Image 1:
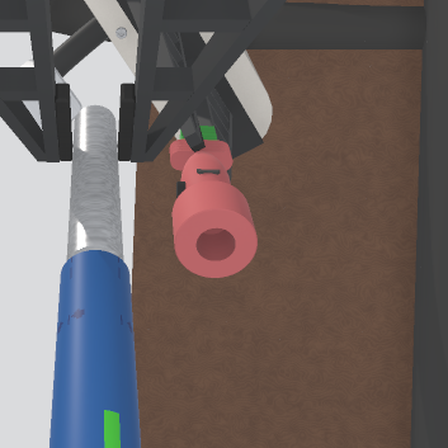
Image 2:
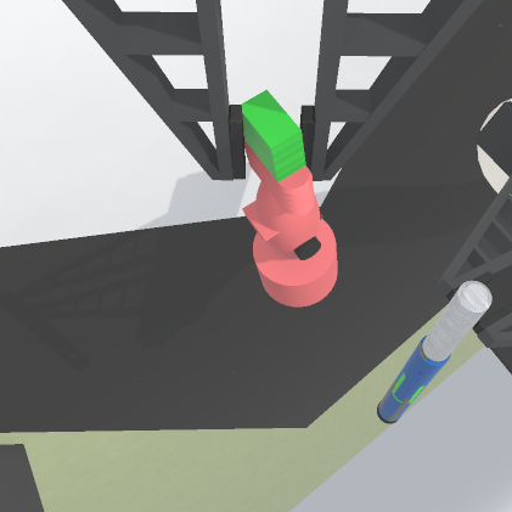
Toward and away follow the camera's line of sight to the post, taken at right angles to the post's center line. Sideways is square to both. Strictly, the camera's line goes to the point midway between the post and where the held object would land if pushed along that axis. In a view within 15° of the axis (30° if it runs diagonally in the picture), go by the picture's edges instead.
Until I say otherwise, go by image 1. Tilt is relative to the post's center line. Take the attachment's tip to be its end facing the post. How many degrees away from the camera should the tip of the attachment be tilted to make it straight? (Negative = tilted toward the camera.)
6°
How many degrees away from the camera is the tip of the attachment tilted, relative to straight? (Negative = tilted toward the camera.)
-6°
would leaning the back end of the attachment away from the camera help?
no
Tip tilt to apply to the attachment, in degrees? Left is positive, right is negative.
-3°
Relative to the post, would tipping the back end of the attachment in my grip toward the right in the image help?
No
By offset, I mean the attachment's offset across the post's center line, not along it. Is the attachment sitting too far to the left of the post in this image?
No
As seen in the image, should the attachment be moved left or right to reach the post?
Left
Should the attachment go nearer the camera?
Yes
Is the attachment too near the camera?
No
